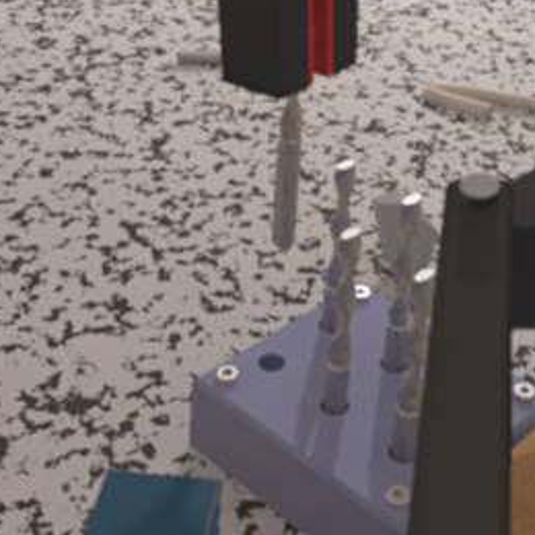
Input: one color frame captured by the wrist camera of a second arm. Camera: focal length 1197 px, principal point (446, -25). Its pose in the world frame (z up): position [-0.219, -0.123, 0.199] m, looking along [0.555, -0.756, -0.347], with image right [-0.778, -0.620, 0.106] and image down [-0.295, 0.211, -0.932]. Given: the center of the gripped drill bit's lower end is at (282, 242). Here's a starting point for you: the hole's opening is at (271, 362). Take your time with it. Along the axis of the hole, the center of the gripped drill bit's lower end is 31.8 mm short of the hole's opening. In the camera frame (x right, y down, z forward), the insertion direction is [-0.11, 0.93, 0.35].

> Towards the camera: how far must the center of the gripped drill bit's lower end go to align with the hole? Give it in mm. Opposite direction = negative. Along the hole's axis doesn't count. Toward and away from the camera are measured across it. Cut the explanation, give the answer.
0.1

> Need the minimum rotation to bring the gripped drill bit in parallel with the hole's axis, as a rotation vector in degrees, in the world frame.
[0, 0, 0]

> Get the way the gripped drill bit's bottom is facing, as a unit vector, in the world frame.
[0.00, 0.00, -1.00]

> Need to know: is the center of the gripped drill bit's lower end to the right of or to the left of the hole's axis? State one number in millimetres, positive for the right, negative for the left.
0.7

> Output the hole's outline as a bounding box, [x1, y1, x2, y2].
[258, 353, 284, 371]

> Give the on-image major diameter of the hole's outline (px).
27 px

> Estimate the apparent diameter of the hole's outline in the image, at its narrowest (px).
17 px

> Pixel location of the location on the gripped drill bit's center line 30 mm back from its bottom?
(291, 119)

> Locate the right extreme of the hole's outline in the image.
(284, 362)

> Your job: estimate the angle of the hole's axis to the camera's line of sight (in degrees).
51°

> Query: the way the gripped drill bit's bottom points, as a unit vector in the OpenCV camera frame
[-0.11, 0.93, 0.35]

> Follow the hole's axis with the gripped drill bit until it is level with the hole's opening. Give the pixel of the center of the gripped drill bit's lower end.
(274, 362)
